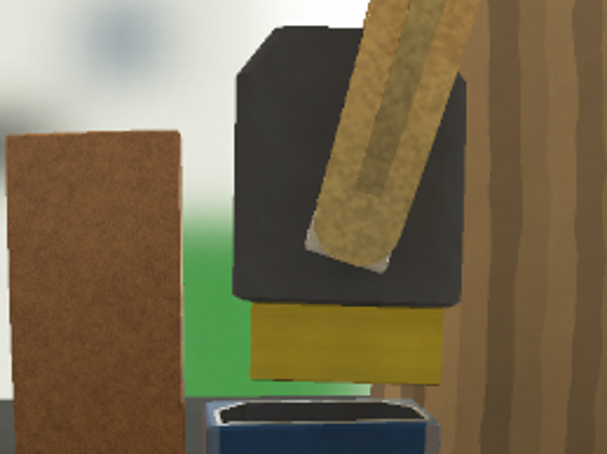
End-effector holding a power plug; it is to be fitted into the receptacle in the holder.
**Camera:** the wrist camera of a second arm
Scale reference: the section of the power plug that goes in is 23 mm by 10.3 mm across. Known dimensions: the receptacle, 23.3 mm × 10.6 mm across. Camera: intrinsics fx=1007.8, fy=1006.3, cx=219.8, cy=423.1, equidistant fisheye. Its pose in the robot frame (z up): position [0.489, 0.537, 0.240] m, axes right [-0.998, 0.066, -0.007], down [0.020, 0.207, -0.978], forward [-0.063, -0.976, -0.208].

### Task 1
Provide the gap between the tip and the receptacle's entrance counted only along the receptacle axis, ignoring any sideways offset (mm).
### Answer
3 mm

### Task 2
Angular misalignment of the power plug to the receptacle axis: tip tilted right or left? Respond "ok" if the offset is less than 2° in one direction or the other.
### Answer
ok

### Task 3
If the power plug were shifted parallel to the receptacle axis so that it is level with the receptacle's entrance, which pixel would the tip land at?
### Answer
x=343, y=397

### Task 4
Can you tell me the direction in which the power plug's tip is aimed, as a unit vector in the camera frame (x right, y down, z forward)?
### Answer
[-0.02, 0.98, 0.21]

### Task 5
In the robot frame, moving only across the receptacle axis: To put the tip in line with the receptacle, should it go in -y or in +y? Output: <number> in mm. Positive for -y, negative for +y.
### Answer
-8

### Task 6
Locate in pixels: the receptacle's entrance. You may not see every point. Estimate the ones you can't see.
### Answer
x=318, y=411

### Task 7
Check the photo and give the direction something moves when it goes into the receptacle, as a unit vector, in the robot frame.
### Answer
[0.00, -0.02, -1.00]

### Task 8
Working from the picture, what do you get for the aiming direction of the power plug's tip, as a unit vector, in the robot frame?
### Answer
[0.02, 0.00, -1.00]

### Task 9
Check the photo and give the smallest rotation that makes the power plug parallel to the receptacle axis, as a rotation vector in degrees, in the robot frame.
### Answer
[-1, 1, 0]

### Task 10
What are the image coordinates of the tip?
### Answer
x=343, y=376

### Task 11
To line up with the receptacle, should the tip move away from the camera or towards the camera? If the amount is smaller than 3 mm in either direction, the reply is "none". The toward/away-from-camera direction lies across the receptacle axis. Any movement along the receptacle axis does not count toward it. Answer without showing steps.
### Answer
Towards

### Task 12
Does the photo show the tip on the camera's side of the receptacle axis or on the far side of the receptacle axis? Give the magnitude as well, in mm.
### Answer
Far side, 9 mm

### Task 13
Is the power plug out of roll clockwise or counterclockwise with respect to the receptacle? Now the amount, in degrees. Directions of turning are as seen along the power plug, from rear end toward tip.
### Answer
Clockwise, 7°

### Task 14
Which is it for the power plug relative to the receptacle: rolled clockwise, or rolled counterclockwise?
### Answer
Clockwise
